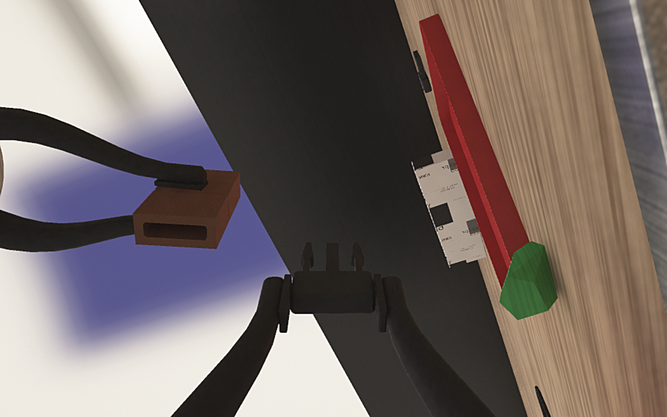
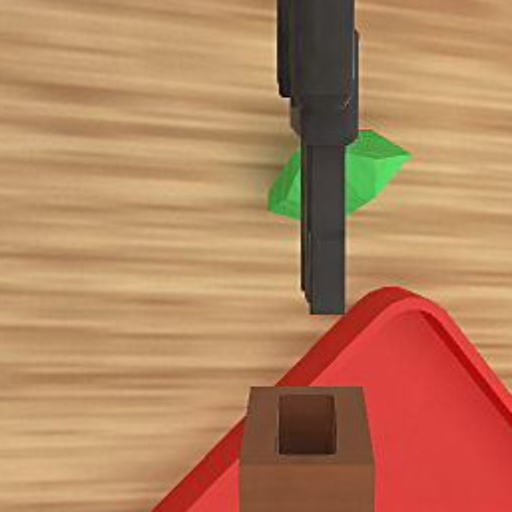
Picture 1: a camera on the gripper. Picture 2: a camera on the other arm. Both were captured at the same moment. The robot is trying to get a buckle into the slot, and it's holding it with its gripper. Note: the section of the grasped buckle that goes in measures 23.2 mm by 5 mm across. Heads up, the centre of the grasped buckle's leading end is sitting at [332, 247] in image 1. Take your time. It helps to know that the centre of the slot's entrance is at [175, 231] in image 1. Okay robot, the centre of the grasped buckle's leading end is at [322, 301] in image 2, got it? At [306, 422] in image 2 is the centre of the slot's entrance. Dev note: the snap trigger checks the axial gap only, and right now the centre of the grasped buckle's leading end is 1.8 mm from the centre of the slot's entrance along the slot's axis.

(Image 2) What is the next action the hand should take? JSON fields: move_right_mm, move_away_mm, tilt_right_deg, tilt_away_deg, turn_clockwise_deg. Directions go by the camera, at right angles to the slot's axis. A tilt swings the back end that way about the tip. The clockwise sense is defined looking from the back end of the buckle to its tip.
{"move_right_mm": -1.9, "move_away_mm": -61.2, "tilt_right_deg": 0, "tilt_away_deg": 0, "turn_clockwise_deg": 4}

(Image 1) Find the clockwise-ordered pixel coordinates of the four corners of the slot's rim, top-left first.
[142, 222], [206, 226], [207, 240], [143, 236]

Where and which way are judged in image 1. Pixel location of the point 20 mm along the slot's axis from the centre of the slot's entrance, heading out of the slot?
[158, 256]

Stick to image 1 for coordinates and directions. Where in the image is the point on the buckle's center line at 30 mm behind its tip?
[332, 289]

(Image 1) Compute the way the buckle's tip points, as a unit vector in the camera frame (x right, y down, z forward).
[0.00, -0.39, 0.92]

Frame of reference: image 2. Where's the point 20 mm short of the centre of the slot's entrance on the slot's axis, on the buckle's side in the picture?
[306, 236]

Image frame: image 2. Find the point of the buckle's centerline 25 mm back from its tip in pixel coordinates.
[322, 129]

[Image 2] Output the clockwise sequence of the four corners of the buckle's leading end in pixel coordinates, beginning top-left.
[300, 289], [332, 288], [345, 314], [310, 314]

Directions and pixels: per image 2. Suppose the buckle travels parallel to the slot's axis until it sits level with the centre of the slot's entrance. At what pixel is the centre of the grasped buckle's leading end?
[322, 312]

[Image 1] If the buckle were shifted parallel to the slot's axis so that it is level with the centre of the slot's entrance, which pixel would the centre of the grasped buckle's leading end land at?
[332, 245]

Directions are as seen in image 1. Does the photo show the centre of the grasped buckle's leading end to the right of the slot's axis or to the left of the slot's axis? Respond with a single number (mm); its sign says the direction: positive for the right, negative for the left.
59.6

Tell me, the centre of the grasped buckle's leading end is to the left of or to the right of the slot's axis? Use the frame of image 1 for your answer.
right
